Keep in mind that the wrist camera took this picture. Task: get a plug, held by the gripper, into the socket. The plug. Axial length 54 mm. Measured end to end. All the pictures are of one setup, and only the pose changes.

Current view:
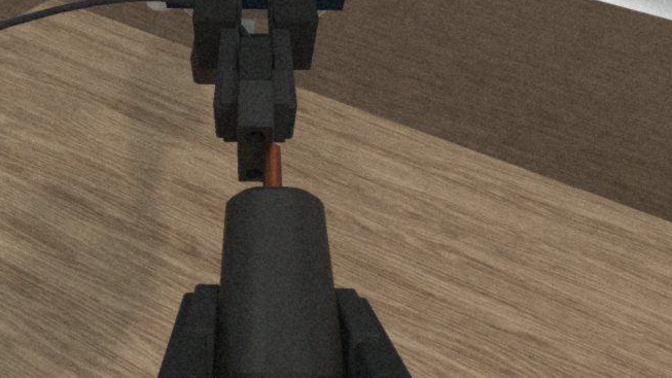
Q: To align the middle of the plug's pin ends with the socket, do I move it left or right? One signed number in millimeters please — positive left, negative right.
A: 4.8

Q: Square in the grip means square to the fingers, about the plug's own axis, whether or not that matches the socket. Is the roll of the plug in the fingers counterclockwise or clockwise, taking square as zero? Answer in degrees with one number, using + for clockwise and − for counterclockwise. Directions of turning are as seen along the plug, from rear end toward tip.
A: -1

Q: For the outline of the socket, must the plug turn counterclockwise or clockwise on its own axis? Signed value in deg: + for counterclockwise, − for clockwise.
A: 0

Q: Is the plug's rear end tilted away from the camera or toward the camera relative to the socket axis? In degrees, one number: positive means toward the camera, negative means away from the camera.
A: 0

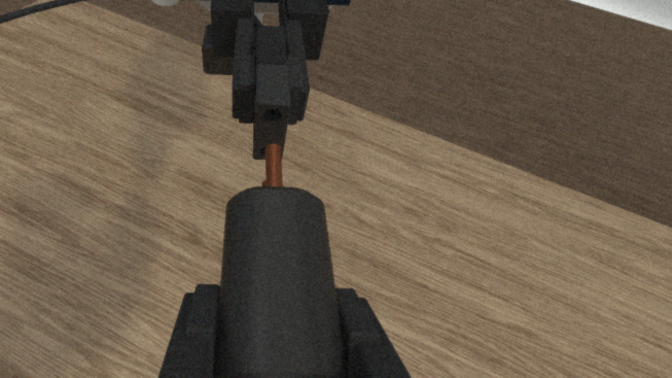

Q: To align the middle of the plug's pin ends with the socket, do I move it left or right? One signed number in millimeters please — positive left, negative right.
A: 0.0

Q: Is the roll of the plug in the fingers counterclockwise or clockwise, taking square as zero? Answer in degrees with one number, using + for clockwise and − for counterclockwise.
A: 0

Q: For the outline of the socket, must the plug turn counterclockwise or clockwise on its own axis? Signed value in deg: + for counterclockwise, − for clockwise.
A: 0

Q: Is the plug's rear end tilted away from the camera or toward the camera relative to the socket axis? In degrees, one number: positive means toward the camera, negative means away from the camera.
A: 0

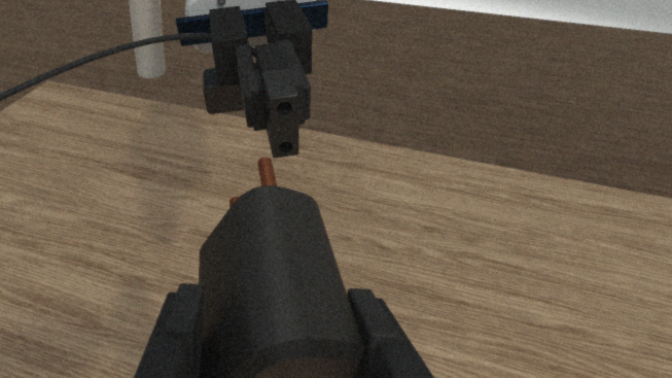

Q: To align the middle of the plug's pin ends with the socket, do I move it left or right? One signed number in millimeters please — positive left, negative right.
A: -15.6

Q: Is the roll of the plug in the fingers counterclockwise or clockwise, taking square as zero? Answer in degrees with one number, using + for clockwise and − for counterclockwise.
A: 27

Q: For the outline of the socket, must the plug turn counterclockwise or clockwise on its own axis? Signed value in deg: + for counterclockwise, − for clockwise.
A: 33

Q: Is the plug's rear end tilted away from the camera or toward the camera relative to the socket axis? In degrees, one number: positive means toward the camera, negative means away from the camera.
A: 0

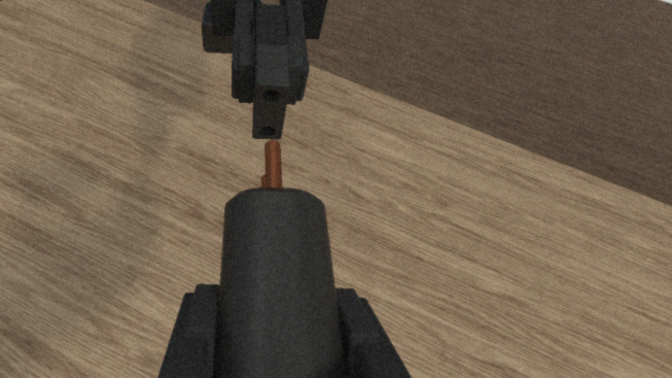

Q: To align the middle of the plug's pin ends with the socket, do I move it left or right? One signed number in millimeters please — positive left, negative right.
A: 0.0

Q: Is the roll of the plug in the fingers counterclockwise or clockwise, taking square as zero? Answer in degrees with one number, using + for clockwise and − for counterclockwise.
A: 0

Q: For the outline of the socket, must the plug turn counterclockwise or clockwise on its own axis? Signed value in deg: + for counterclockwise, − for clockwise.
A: 0

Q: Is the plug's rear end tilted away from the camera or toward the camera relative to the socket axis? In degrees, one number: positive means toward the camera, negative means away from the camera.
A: 0

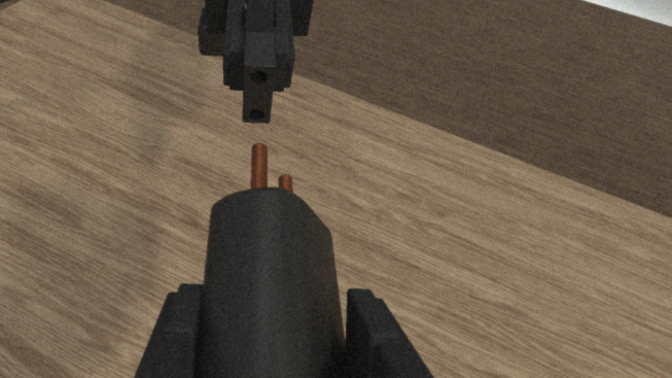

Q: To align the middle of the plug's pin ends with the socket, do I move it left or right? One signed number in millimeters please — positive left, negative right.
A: 4.8

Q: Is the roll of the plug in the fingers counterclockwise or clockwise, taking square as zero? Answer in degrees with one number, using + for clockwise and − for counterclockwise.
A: -28

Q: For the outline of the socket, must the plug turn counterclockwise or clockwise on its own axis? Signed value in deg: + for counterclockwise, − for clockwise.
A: -28

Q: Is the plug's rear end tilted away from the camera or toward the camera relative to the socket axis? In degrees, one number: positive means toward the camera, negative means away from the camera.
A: -2

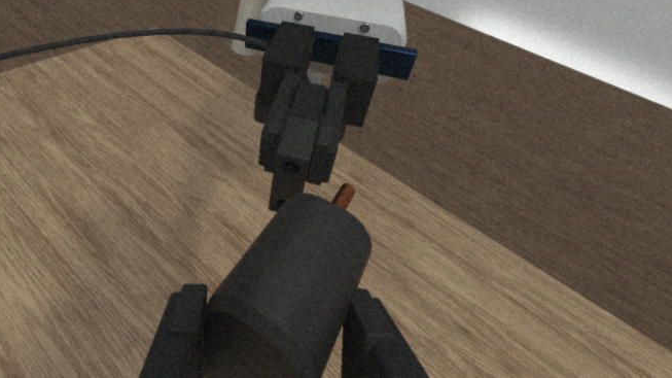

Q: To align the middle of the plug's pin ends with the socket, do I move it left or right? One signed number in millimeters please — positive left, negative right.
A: 17.7

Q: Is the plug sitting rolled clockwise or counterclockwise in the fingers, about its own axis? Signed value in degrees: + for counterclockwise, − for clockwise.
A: -6

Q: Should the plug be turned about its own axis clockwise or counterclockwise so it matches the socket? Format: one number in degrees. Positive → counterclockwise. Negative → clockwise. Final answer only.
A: 0

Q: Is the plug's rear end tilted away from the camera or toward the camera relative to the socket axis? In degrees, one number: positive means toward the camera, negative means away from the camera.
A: 9

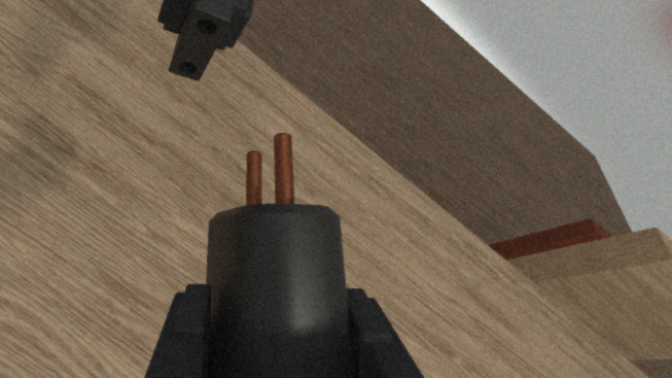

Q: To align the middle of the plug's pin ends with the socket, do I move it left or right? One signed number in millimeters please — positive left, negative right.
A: 23.0

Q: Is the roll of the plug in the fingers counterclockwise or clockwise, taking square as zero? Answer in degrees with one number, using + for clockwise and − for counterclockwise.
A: 20

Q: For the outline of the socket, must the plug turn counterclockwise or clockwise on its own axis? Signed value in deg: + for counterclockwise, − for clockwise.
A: -2

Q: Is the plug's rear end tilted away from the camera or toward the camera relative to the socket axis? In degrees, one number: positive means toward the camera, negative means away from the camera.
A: -14

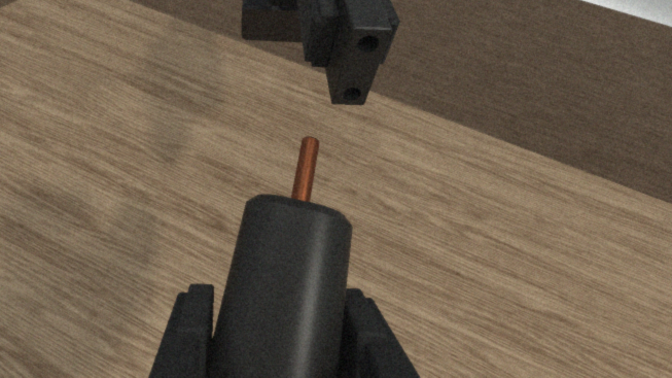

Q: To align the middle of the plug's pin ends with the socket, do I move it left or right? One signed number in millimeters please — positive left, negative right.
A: -17.4

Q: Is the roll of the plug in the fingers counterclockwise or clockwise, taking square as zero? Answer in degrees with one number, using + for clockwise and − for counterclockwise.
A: -8

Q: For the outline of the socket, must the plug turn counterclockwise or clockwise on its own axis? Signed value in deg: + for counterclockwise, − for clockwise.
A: -6

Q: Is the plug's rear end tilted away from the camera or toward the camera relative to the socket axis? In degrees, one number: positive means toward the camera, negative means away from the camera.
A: -13
